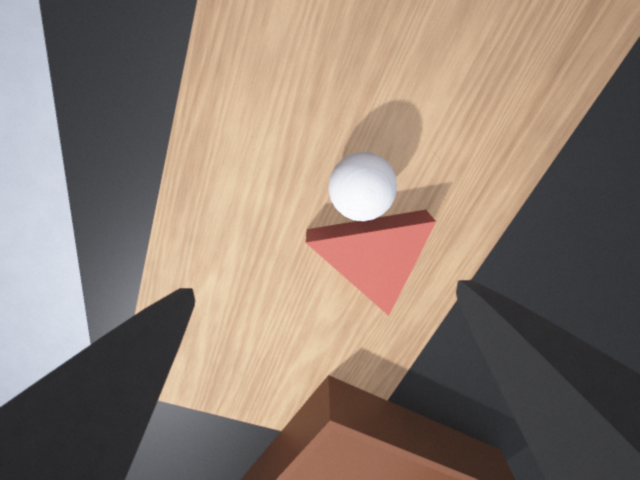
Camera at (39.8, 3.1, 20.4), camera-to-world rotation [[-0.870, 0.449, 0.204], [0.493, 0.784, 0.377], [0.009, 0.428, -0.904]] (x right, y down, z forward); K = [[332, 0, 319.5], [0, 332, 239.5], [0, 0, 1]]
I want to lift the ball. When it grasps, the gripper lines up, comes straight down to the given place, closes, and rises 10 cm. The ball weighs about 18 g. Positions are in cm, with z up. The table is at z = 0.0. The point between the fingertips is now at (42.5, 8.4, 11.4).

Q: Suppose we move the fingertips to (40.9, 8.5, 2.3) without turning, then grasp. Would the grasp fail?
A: No.

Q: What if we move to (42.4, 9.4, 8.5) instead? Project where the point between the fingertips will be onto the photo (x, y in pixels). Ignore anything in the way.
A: (337, 266)

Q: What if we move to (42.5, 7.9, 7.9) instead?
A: (317, 233)
